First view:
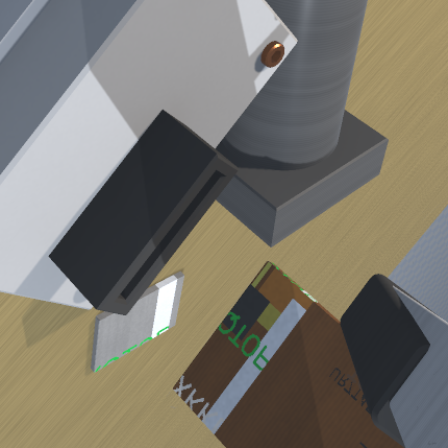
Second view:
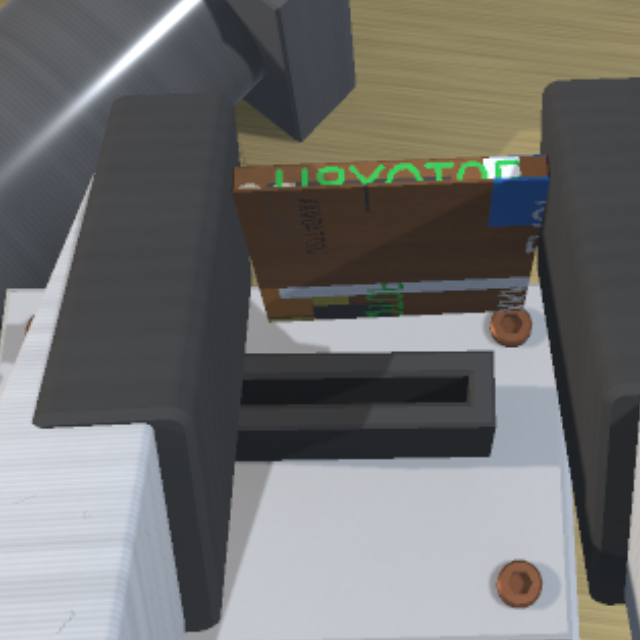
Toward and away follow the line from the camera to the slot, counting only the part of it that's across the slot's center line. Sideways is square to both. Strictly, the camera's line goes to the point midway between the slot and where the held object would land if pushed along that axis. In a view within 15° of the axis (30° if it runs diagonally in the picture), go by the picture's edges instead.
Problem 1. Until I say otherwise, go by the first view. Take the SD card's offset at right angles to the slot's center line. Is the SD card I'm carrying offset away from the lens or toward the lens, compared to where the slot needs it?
It's offset away from the lens.
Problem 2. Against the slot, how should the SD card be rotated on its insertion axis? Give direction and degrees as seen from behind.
Clockwise 2°
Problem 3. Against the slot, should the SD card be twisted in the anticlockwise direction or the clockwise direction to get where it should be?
clockwise
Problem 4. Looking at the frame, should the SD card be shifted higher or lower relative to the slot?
Higher
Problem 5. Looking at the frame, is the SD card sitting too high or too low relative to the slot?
Too low
